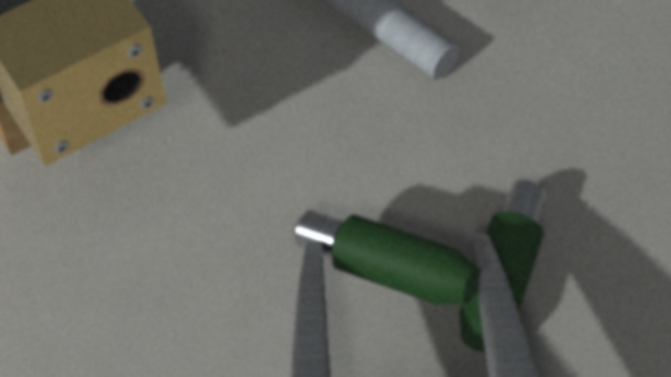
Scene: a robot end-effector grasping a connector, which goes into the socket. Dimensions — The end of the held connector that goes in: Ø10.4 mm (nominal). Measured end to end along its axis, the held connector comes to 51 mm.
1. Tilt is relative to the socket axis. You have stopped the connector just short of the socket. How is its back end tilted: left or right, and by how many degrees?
Right, 31°
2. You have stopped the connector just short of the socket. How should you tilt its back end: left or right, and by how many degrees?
Left, 31°
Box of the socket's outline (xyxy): [102, 71, 140, 102]
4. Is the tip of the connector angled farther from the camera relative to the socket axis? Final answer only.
Yes
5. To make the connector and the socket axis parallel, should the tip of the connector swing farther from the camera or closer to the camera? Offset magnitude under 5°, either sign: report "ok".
ok
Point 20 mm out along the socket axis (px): (159, 141)
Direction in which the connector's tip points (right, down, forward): [-0.89, -0.28, 0.36]
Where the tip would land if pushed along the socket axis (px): (221, 116)
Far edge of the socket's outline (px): (129, 96)
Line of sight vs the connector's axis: 65°
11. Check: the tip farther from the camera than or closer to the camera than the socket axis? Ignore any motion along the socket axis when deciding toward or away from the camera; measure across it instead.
Farther
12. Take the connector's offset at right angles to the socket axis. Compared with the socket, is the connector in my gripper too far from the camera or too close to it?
It's too far from the camera.
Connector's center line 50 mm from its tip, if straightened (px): (402, 367)
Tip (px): (300, 226)
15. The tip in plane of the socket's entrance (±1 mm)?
No
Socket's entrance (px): (121, 87)
